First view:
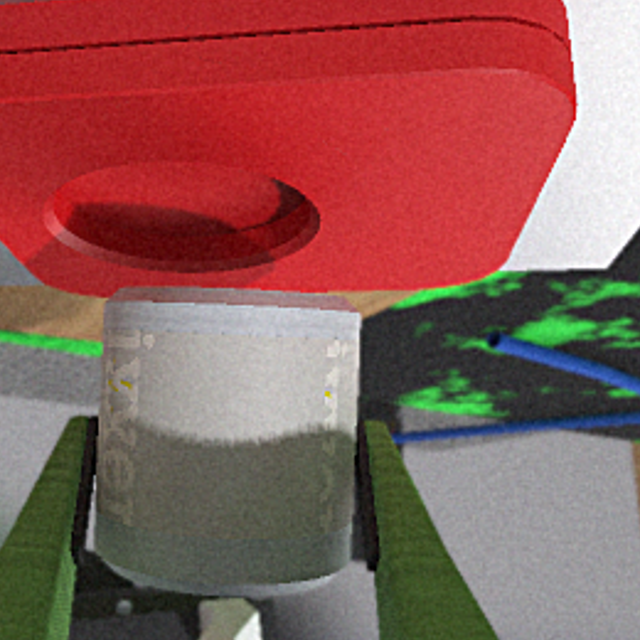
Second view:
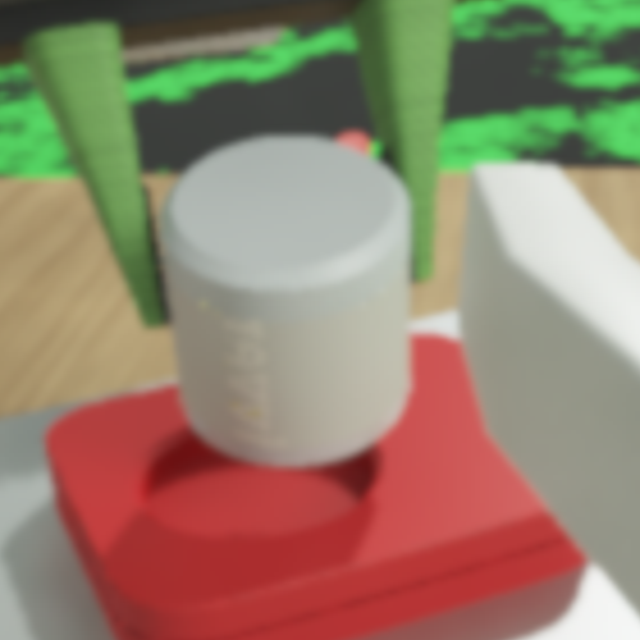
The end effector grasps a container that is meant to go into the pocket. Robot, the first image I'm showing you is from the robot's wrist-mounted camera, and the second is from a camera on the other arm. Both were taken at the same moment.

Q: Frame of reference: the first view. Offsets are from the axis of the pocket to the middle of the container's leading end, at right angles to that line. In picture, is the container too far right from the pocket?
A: Yes
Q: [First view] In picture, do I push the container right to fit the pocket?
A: No
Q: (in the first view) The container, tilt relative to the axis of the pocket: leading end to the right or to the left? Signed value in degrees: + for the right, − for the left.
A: 1
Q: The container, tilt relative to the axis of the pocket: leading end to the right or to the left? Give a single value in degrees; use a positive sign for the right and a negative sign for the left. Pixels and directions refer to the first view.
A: 1
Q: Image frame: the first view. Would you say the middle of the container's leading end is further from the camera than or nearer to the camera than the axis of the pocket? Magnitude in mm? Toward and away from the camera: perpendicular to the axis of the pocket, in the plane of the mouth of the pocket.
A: Nearer, 2.1 mm
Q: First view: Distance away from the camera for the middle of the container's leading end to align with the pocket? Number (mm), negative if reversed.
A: 2.1
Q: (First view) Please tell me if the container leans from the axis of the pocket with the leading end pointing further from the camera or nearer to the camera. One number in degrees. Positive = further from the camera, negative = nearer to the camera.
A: -16
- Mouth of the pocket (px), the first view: (181, 225)
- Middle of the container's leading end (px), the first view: (232, 293)
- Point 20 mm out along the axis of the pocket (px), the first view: (177, 362)
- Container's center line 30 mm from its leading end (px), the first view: (222, 515)
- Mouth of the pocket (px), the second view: (256, 468)
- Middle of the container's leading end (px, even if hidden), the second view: (294, 393)
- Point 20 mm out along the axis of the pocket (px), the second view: (244, 351)
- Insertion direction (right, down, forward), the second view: [0.10, 0.93, 0.35]
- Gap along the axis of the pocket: 10.8 mm
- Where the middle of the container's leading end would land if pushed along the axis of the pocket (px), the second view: (300, 454)
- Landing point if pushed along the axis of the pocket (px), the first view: (233, 220)
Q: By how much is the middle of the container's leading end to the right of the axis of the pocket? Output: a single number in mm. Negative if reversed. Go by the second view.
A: 6.8
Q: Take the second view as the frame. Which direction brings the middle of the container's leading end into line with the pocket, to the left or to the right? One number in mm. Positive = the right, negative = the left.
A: -6.8
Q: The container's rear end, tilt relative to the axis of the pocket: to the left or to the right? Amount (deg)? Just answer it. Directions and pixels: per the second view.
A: Right, 1°
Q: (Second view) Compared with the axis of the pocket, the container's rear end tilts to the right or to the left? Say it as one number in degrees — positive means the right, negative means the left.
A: 1
